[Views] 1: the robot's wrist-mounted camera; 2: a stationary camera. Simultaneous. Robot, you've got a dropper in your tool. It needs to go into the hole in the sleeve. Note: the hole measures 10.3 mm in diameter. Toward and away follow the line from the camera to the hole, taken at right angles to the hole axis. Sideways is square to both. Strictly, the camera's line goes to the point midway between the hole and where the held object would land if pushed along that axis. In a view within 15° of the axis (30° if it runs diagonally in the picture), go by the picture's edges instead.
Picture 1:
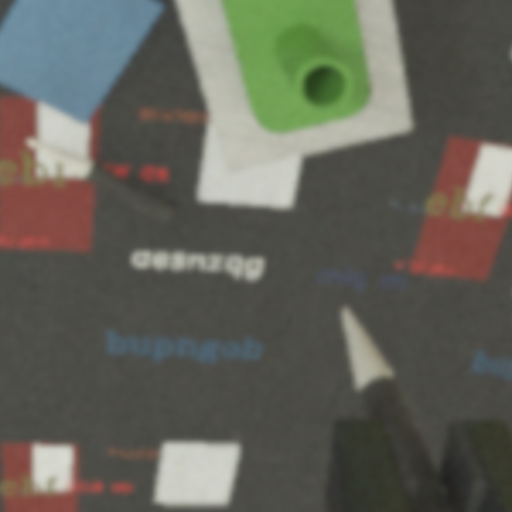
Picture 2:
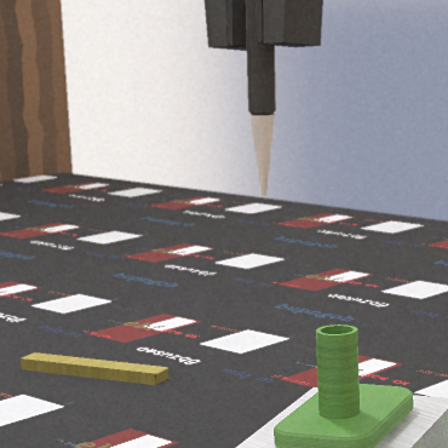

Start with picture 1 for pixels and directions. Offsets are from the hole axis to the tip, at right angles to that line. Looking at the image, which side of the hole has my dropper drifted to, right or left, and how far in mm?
Left, 16.6 mm
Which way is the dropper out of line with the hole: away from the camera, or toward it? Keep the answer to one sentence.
It is out of line away from the camera.
